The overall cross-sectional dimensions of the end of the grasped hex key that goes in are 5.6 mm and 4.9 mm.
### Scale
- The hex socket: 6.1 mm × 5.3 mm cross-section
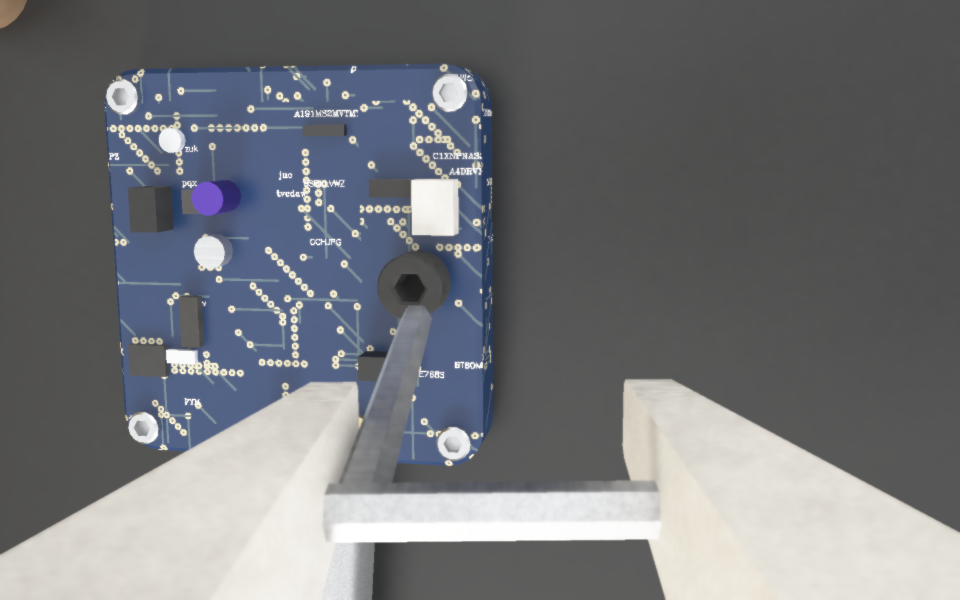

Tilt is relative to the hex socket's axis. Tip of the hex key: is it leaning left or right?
Left.

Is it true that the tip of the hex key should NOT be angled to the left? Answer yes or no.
yes

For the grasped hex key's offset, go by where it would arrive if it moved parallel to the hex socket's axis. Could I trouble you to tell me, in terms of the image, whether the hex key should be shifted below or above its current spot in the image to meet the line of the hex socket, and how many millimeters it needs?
Above, 4 mm

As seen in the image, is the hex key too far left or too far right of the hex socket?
Too far right

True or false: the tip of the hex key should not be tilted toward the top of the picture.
True
